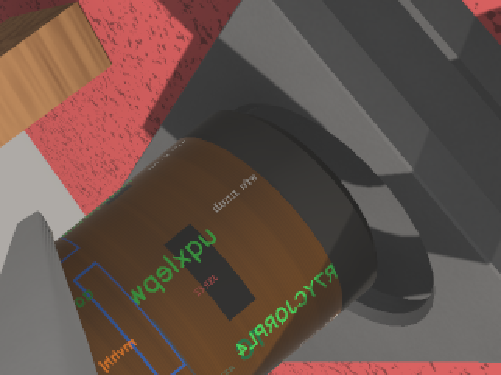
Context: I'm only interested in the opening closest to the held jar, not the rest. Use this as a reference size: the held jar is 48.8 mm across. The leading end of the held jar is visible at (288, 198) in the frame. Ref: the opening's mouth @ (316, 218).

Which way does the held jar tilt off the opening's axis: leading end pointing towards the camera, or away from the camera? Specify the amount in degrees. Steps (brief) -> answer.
If it were straight, the held jar would be seen about 66° from end-on
It's seen about 67° from end-on
Its tail end leans 67 - 66 = 1° away from the camera, so its leading end points towards the camera
Answer: 1 deg towards
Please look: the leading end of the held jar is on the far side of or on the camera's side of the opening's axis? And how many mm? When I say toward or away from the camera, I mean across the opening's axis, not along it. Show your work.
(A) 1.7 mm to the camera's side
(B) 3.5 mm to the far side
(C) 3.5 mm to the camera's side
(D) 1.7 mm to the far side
Leading end at (288, 198), opening at (316, 218)
Gap along the axis ≈ 3.4 mm
Pushed straight in, it lands at (300, 189)
Its miss has a component of 7.4 px towards the camera
Scale that way ≈ 2.12 px/mm
Offset = 7.4 / 2.12 = 3.5 mm
Answer: C
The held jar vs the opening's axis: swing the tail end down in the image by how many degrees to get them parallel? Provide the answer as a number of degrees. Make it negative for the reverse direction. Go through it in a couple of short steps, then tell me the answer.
Leading end at (288, 198)
50 mm back along its center line: (107, 348)
If it were straight, that would be at (102, 341)
The difference has a component of 8.8 px down in the image
At about 4.85 px/mm, that's 8.8 / 4.85 = 1.8 mm
Its tail end leans asin(1.8 / 50) = 2° that way, so its leading end points up in the image
Answer: -2
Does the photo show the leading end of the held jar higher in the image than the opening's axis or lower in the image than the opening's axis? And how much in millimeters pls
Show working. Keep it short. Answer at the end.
Leading end at (288, 198), opening at (316, 218)
Gap along the axis ≈ 3.4 mm
Pushed straight in, it lands at (300, 189)
Its miss has a component of 32.3 px up in the image
Scale that way ≈ 4.74 px/mm
Offset = 32.3 / 4.74 = 6.8 mm
Answer: 6.8 mm higher
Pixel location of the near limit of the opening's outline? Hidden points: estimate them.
(372, 179)
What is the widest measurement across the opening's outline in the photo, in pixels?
260
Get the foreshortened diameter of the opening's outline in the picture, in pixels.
116
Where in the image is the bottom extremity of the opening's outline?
(402, 317)
